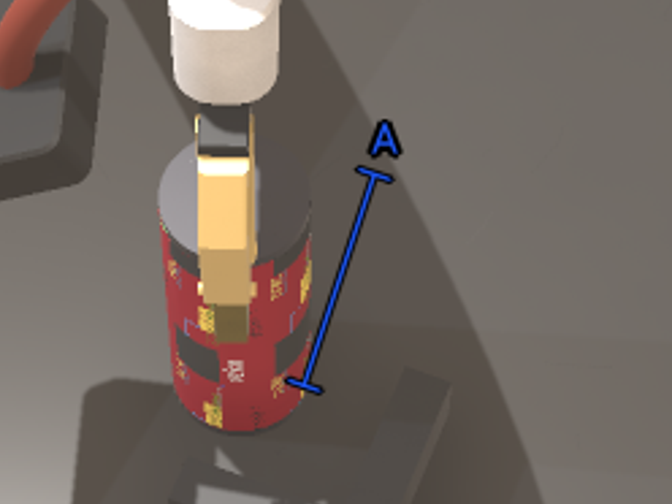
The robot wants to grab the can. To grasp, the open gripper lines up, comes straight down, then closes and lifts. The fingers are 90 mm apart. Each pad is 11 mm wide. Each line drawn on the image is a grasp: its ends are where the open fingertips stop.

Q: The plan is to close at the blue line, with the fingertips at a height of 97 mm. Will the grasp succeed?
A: No.
